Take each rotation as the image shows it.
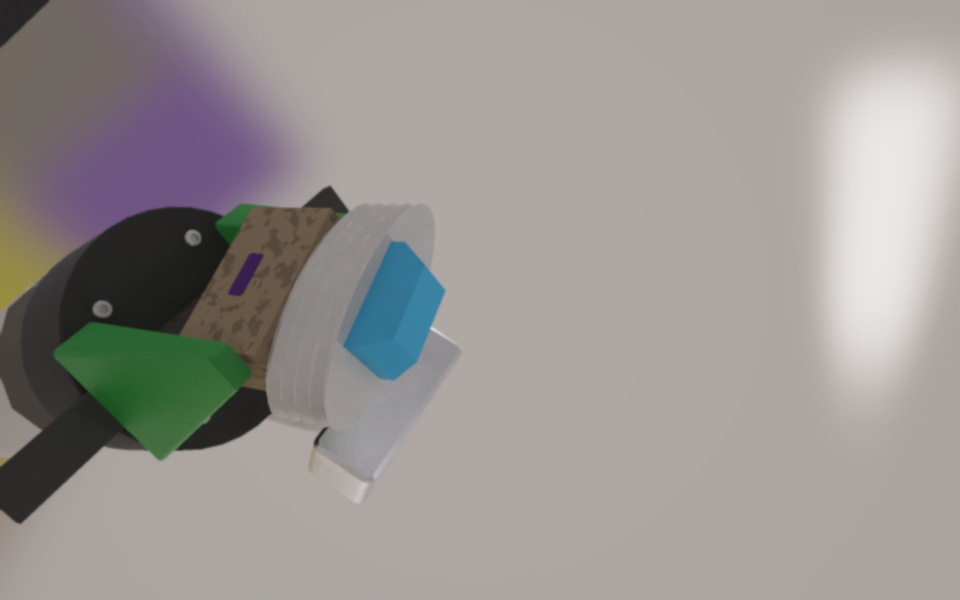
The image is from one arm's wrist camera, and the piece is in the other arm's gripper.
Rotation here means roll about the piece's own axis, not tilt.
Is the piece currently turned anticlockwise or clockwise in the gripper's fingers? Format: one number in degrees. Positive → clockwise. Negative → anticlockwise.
-19
